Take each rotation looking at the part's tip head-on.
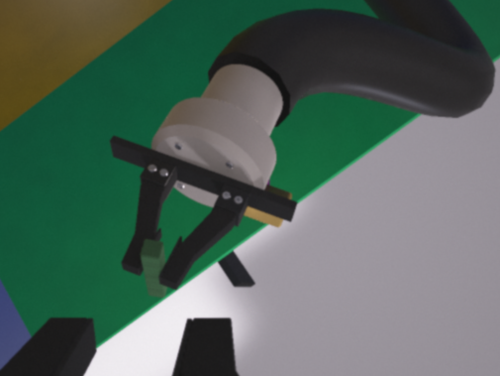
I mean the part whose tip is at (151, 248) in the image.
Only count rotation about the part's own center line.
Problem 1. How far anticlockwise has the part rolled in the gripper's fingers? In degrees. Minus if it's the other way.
12.9
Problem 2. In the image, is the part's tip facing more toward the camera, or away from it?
toward
